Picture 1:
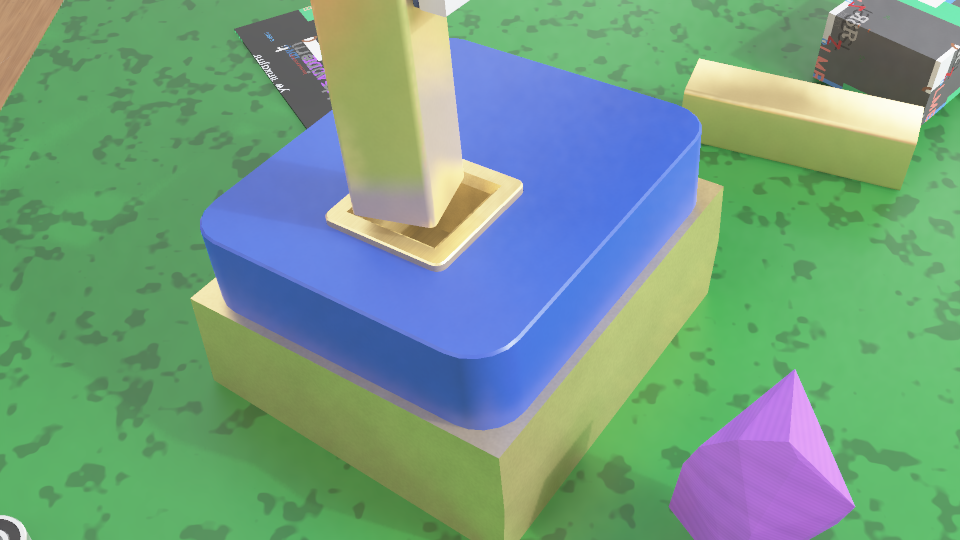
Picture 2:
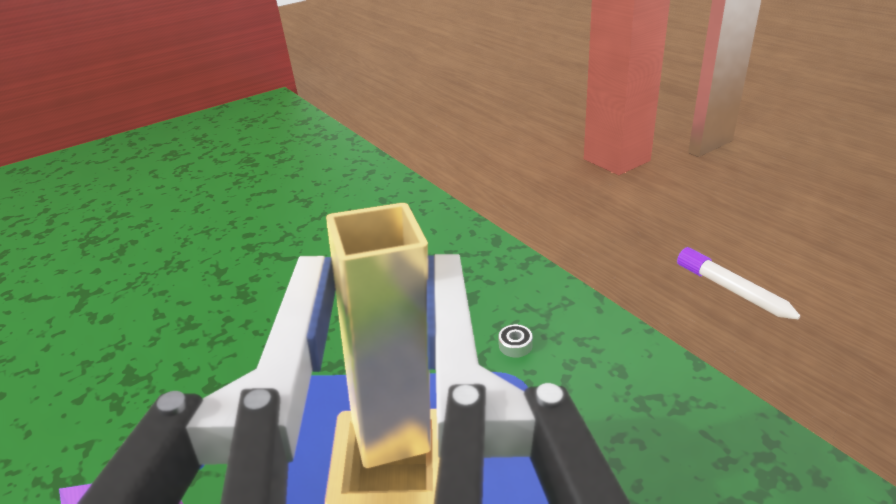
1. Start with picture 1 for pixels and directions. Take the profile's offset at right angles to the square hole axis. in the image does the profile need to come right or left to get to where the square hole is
right
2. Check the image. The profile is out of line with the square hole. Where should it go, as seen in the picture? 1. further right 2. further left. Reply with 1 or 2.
1
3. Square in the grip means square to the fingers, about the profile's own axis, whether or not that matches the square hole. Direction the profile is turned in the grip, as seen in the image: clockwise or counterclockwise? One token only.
counterclockwise
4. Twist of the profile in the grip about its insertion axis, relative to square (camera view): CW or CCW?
CCW
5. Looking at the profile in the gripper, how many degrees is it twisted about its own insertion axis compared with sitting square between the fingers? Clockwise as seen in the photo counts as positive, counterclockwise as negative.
-16°
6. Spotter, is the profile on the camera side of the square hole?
Yes
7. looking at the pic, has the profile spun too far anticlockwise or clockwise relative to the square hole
anticlockwise
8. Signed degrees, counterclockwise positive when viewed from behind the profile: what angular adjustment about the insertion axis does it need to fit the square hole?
-16
